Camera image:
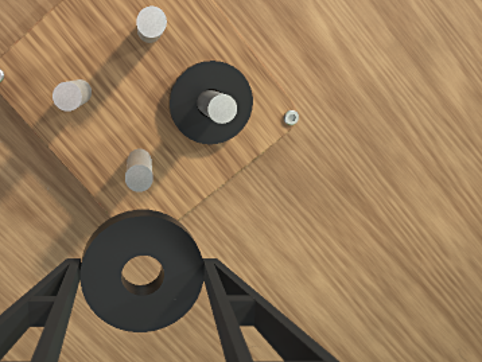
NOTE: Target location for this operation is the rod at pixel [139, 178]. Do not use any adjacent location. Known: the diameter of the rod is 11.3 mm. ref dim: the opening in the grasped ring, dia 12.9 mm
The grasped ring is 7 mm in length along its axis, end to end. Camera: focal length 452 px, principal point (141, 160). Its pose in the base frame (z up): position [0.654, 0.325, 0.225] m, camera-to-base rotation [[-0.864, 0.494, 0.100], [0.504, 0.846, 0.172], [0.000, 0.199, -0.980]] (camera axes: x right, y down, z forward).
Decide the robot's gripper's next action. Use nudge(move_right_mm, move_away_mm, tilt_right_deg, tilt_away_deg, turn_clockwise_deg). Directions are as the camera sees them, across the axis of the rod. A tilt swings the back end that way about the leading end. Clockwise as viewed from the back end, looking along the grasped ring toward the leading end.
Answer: nudge(-1.0, -18.1, -5, 1, 0)
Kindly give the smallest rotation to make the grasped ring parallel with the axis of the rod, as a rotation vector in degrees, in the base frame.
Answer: [2, 4, 0]
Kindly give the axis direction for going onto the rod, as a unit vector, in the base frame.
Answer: [0.00, 0.00, -1.00]
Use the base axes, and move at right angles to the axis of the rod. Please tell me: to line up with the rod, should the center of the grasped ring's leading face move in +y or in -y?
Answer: -y
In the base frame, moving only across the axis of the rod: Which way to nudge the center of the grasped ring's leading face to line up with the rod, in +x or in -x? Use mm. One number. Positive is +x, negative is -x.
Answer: -8
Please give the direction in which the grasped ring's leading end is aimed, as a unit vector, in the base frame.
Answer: [0.07, -0.03, -1.00]
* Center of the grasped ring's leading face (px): (140, 266)
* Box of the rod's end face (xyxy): [124, 164, 153, 191]
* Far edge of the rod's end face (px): (138, 191)
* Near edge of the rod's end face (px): (139, 164)
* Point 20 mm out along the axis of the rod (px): (138, 191)
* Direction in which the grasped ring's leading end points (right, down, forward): [-0.08, -0.19, 0.98]
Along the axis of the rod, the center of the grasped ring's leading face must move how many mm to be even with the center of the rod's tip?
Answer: Hard to tell when looking along the axis: probably 28 to 47 mm. A side view would help.
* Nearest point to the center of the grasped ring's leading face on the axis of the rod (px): (138, 210)
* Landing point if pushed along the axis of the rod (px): (141, 221)
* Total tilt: 5°
